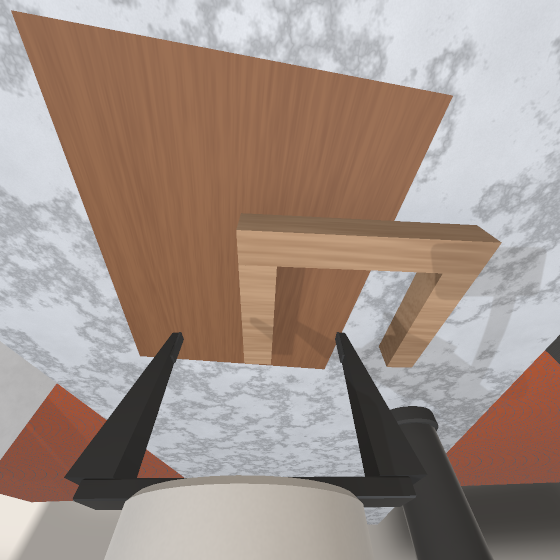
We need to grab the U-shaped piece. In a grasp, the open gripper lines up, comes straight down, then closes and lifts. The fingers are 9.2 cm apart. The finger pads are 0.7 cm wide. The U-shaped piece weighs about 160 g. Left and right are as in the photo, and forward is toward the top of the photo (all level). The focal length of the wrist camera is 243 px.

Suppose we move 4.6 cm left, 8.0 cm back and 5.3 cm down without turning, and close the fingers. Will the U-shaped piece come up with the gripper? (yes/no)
no

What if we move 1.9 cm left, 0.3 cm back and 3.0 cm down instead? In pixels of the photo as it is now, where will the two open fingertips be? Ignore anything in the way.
(169, 303) and (300, 304)

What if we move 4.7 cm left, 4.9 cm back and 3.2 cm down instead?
(152, 342) and (263, 342)

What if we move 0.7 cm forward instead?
(180, 328) and (337, 328)

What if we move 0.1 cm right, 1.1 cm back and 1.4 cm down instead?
(194, 328) and (330, 328)

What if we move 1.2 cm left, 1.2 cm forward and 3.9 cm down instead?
(177, 278) and (310, 279)

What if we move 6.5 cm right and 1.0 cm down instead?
(290, 322) and (434, 322)

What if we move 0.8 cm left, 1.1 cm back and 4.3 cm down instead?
(192, 299) and (312, 299)

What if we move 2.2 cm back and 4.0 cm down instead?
(205, 311) and (322, 311)
